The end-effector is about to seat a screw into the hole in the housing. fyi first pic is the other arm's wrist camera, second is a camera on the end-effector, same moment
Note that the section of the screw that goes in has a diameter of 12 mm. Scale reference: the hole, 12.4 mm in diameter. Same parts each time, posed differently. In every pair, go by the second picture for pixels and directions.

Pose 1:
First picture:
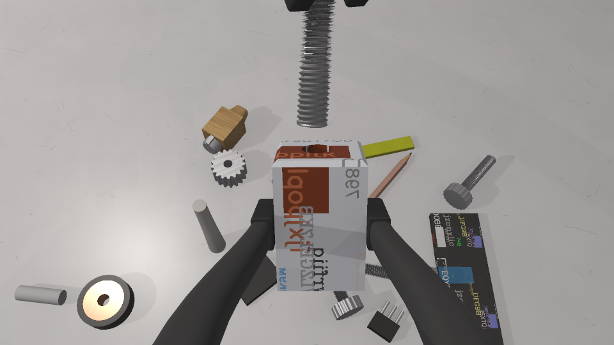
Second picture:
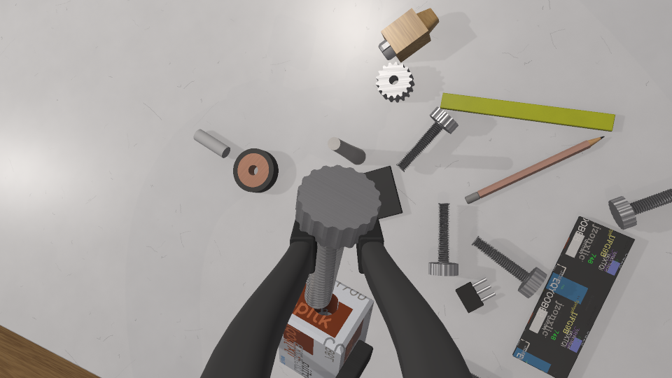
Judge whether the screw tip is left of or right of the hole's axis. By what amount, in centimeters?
0.4 cm left

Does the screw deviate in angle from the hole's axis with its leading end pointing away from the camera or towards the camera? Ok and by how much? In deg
0°

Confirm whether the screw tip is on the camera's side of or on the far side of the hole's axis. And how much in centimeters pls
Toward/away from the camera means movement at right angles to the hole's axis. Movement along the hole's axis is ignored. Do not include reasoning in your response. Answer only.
0.3 cm to the camera's side
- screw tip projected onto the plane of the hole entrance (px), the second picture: (317, 308)
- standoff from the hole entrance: 1.1 cm

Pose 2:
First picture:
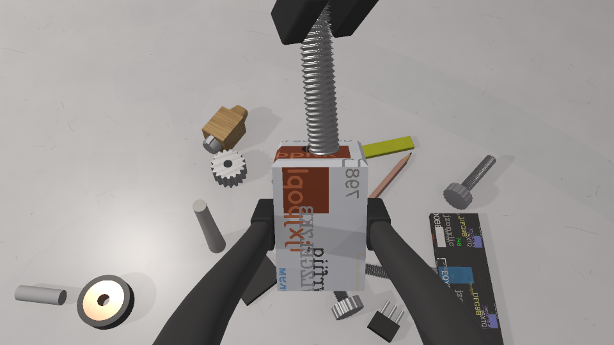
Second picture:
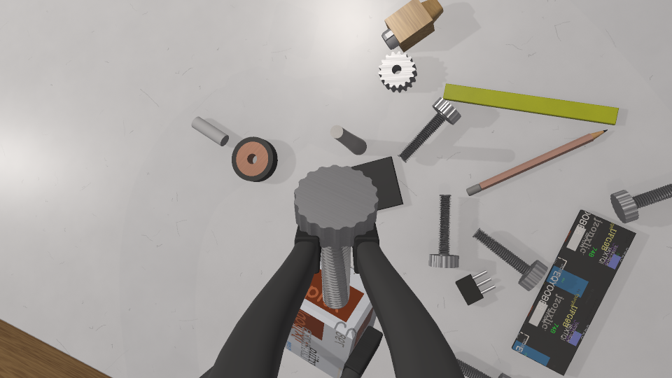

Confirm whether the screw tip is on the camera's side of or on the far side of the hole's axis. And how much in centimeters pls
0.6 cm to the camera's side
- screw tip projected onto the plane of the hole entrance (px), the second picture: (335, 298)
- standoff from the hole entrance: 0.1 cm

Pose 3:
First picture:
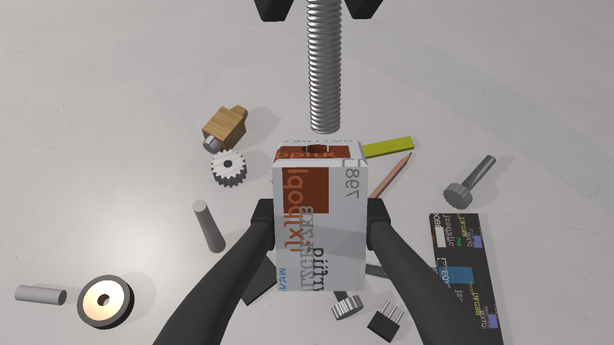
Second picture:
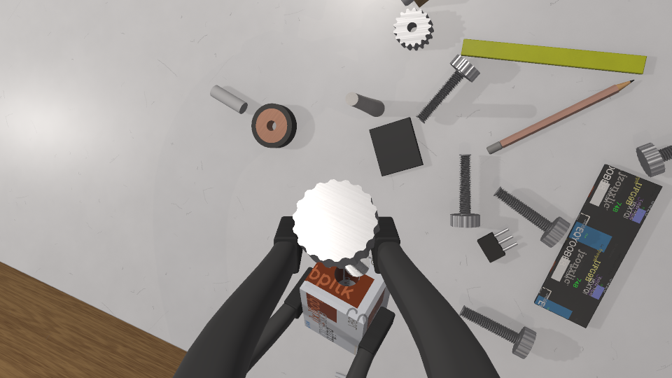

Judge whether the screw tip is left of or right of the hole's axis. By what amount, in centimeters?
0.4 cm right

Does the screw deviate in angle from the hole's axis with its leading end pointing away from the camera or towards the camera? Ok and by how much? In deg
14° away

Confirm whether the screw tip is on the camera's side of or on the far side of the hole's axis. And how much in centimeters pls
0.2 cm to the far side
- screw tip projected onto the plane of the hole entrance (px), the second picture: (356, 271)
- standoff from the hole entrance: 0.8 cm

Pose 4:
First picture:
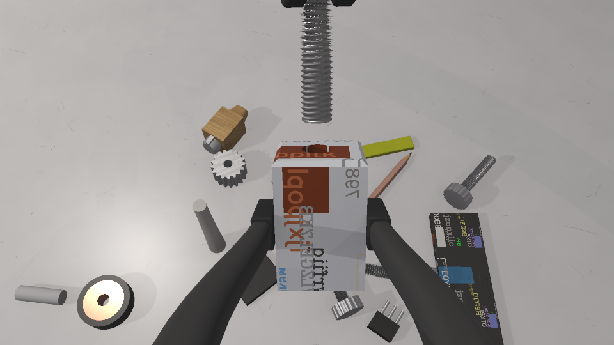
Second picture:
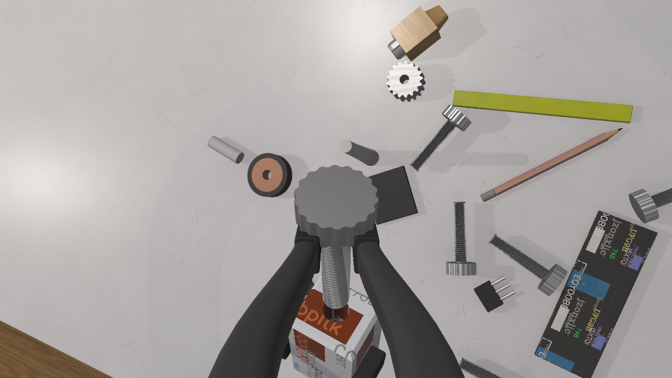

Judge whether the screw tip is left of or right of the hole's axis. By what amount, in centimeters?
0.0 cm

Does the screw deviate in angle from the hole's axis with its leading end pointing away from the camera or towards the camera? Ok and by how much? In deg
0°

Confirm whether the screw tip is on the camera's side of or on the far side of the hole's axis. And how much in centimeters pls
0.0 cm
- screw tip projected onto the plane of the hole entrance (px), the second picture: (335, 309)
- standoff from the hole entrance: 1.1 cm

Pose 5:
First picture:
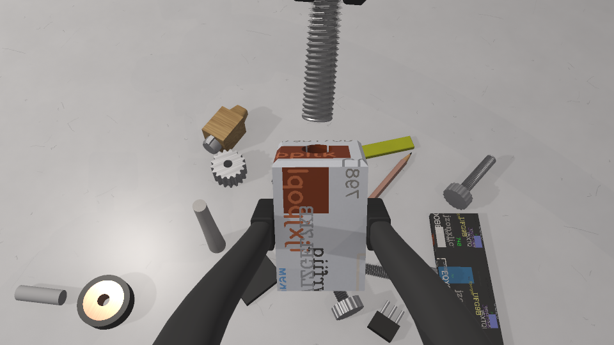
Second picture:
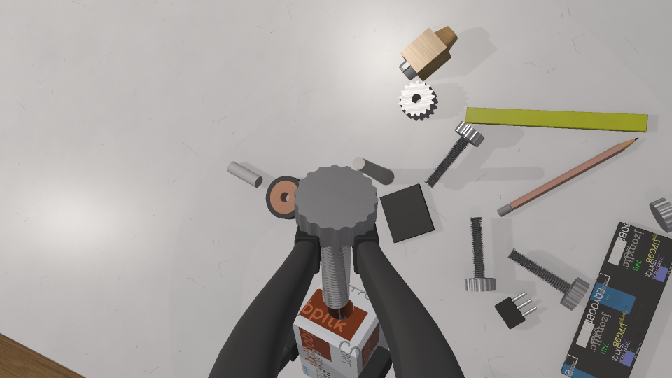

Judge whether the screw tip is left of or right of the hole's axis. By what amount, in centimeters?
0.2 cm left

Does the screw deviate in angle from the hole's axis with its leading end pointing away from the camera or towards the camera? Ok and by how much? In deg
4° away

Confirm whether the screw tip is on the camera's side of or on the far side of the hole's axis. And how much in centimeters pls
0.2 cm to the camera's side
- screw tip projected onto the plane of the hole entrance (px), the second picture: (337, 313)
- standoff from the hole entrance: 1.3 cm
